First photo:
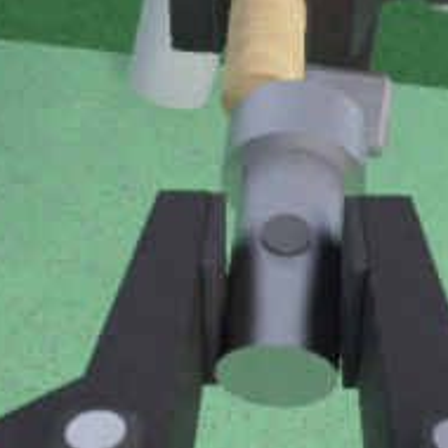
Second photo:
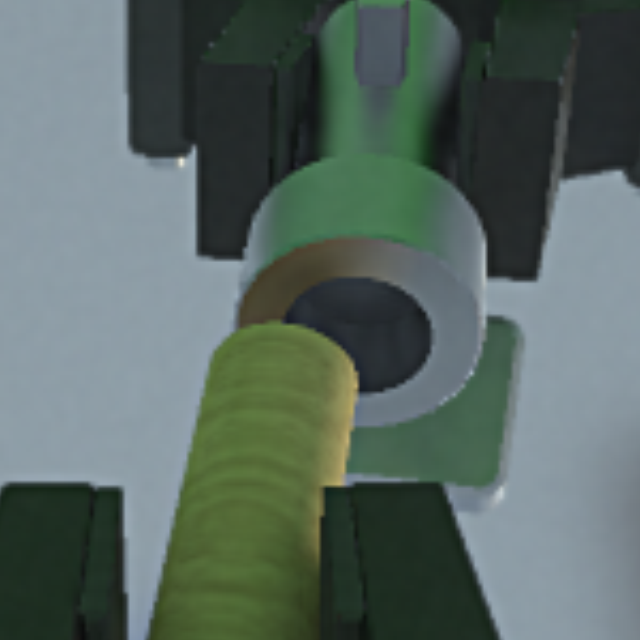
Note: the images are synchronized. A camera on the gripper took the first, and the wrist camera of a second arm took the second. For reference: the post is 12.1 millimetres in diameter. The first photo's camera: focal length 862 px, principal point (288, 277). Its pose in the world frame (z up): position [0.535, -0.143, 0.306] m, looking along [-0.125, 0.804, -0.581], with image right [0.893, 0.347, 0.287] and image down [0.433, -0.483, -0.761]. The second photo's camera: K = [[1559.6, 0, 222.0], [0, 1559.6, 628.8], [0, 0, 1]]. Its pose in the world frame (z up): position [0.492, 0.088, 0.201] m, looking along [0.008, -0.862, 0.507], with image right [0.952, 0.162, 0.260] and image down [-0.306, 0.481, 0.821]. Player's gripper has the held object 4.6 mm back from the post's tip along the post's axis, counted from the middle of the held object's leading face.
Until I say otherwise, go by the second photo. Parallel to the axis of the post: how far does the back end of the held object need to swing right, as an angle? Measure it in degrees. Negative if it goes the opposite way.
+1.4
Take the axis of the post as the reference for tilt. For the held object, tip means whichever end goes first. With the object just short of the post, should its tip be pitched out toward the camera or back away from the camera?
Back away from the camera
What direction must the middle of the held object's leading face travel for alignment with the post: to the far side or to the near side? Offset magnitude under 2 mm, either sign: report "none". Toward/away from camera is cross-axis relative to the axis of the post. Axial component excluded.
none
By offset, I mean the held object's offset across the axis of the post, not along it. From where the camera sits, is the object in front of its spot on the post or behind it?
in front
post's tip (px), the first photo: (261, 104)
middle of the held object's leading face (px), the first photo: (297, 131)
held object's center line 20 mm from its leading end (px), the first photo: (288, 237)
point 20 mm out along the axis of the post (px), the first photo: (253, 210)
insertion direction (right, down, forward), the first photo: [0.03, -0.83, 0.55]
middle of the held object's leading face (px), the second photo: (356, 337)
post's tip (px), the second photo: (282, 379)
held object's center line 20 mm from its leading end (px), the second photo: (373, 191)
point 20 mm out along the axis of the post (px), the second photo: (313, 218)
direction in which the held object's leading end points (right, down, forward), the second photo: [-0.13, 0.77, -0.63]
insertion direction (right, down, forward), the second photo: [-0.16, 0.80, -0.58]
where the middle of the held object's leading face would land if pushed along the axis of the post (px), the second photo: (350, 377)
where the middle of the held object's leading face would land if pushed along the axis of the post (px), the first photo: (298, 109)
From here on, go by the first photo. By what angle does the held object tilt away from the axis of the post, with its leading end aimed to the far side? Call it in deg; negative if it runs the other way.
+3.0
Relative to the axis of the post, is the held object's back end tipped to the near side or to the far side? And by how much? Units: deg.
3.0° to the near side
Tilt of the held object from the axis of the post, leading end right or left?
right
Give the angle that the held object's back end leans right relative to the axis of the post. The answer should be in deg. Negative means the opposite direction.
-1.9
